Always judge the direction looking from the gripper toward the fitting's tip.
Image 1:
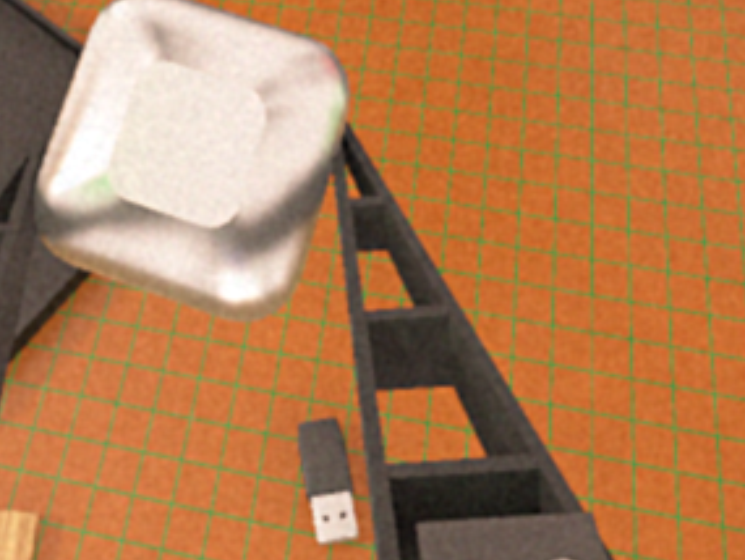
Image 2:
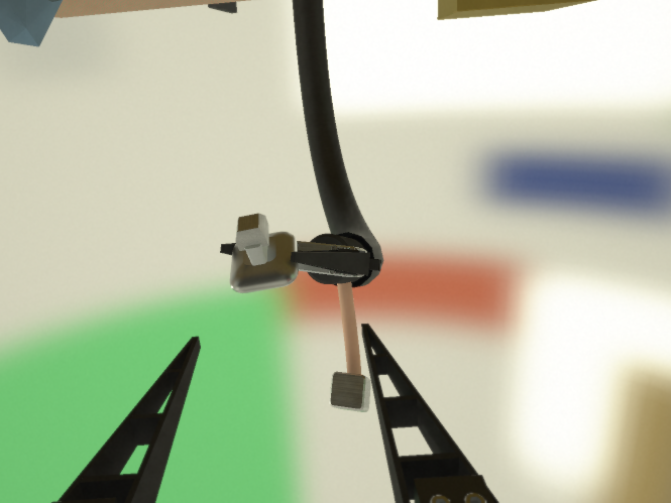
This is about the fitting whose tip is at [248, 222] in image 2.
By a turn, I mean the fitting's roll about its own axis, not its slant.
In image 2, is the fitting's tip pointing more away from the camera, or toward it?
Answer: toward
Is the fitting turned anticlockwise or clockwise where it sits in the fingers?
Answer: clockwise
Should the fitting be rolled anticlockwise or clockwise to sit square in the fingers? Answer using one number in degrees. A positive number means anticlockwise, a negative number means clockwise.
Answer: 22
